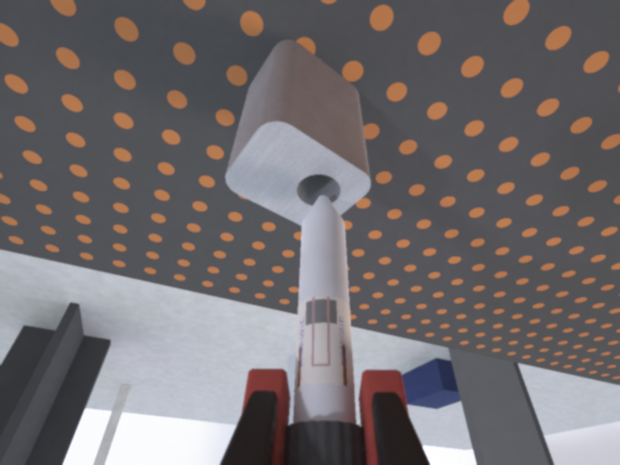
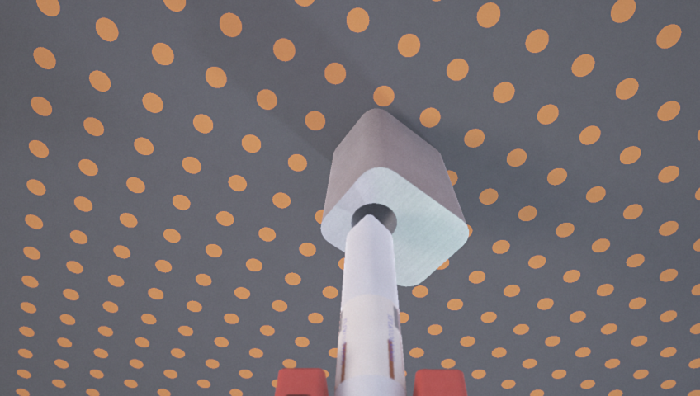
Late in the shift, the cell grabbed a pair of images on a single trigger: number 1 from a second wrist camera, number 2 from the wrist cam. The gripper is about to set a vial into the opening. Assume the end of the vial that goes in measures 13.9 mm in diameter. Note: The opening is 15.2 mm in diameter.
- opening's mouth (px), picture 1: (318, 191)
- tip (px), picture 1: (323, 198)
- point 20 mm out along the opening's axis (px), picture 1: (318, 235)
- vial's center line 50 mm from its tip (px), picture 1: (324, 335)
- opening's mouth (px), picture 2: (374, 222)
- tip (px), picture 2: (369, 219)
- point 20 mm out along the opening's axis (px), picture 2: (374, 260)
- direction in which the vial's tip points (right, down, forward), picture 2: [0.03, -0.51, 0.86]
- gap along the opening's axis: 1.4 mm
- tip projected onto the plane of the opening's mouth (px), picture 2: (369, 216)
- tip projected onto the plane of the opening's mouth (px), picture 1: (323, 195)
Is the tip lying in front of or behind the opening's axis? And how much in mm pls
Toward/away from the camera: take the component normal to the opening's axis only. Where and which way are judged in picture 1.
behind, 2.3 mm
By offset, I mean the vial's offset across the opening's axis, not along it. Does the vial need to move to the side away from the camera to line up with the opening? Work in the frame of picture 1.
No
